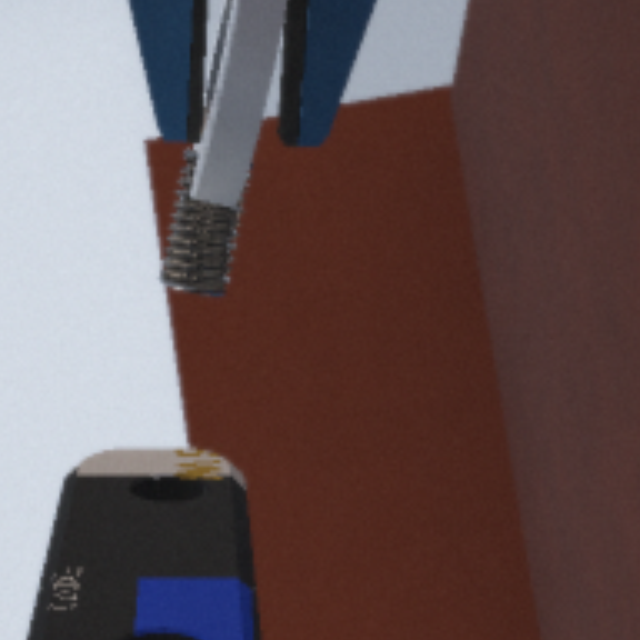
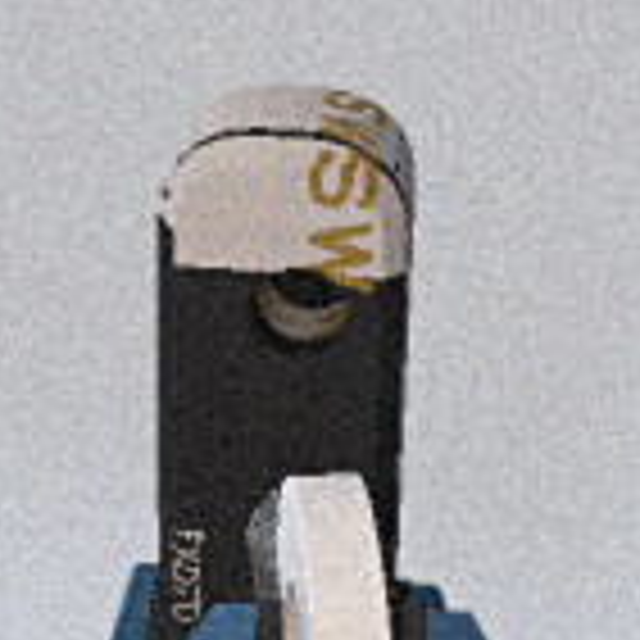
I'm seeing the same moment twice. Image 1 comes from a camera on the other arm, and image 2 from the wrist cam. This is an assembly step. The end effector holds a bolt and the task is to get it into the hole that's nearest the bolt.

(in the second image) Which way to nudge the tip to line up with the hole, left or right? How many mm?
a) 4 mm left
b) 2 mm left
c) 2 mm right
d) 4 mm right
a
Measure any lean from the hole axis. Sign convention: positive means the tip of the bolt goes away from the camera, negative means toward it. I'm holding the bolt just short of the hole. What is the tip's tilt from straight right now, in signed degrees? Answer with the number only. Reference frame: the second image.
6
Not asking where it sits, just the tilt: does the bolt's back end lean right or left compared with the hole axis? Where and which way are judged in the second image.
Right
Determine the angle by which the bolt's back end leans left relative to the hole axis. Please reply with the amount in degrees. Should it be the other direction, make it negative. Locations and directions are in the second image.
-11
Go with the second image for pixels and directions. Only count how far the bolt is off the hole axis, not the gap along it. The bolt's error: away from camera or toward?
Away from the camera.
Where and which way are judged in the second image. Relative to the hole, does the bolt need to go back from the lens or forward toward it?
Forward toward the lens, 6 mm.
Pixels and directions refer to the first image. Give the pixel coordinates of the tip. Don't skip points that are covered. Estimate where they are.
(192, 287)
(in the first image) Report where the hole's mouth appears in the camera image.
(169, 487)
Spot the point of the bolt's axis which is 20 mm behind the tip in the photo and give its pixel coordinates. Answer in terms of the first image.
(229, 107)
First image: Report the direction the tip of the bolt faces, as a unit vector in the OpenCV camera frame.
[-0.19, 0.96, 0.22]
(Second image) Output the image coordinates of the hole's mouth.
(299, 314)
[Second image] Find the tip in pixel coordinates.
(296, 529)
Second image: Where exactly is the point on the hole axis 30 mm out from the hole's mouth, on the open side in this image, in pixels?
(256, 484)
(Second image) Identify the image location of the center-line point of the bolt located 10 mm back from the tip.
(309, 593)
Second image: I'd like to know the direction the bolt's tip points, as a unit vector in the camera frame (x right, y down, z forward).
[-0.13, -0.31, 0.94]
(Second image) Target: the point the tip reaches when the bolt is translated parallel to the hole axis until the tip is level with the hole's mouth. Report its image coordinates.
(327, 378)
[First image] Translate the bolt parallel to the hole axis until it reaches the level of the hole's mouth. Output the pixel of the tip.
(192, 506)
